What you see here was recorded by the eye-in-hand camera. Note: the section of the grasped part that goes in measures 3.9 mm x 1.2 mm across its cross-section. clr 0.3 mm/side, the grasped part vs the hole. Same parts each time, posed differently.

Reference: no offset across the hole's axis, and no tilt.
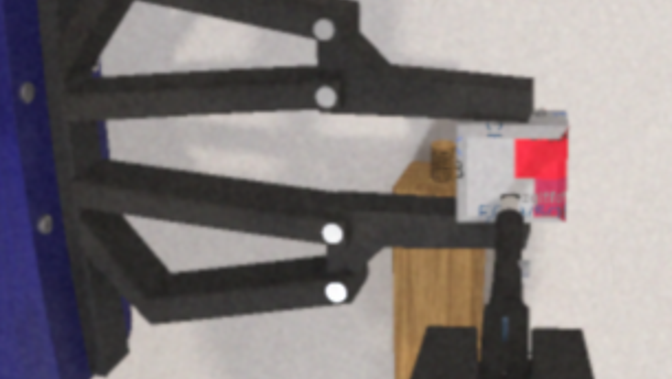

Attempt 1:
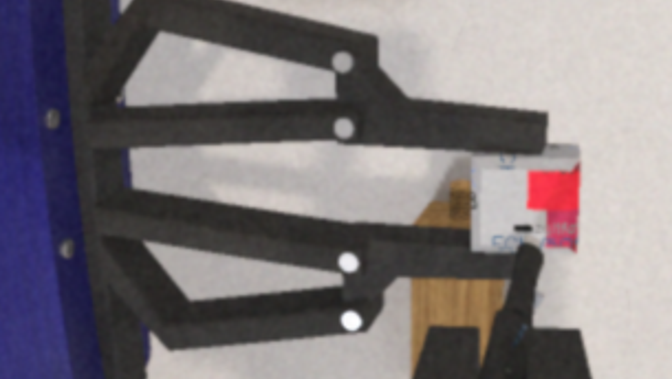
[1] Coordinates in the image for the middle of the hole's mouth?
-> [523, 228]

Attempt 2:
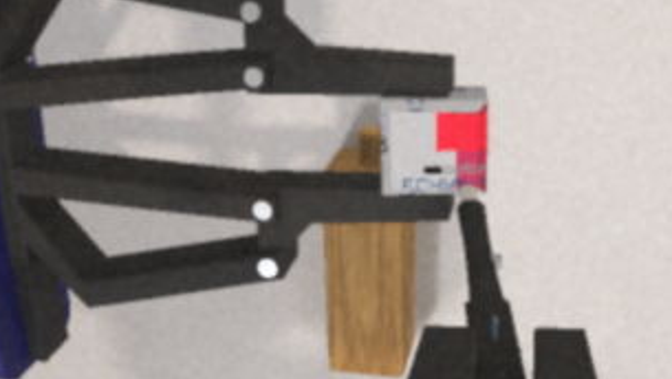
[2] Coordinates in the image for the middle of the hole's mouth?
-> [433, 170]

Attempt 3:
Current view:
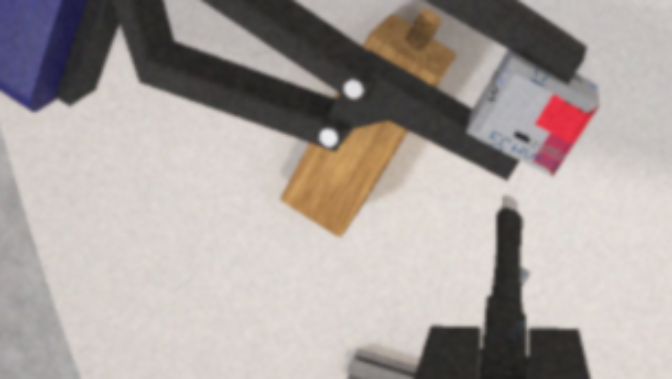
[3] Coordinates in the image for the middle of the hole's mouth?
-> [522, 137]

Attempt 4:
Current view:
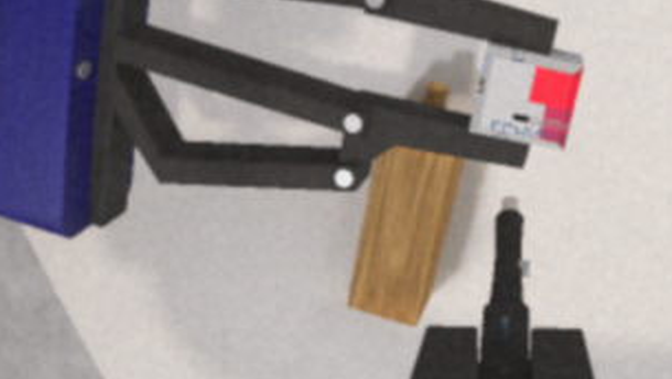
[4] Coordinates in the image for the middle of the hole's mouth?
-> [521, 118]

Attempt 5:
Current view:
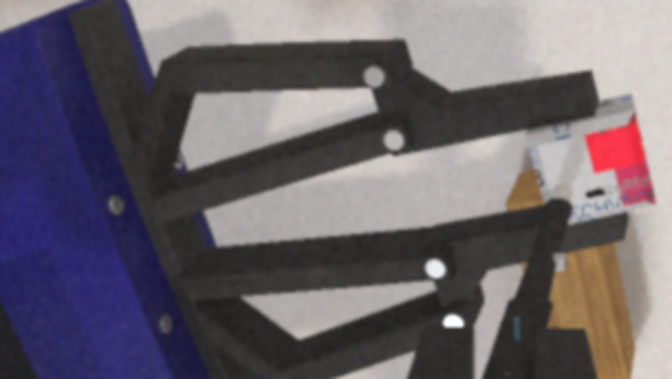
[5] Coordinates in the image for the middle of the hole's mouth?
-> [595, 193]

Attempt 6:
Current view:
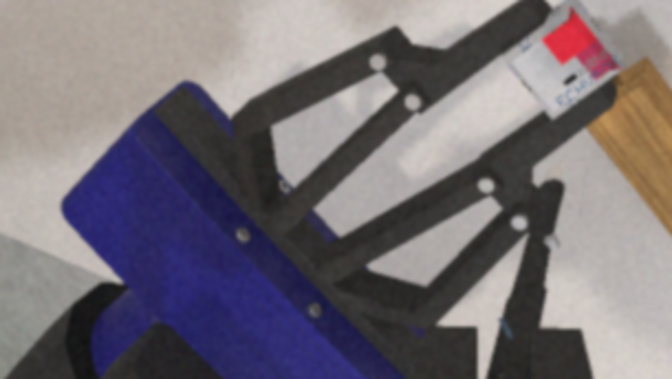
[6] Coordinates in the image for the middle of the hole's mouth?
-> [570, 79]

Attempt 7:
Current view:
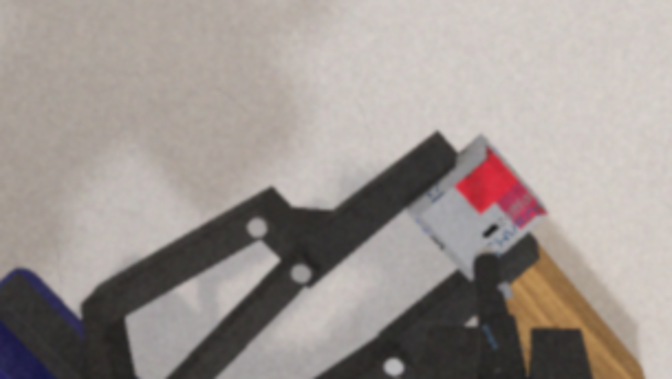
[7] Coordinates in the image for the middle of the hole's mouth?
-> [490, 231]
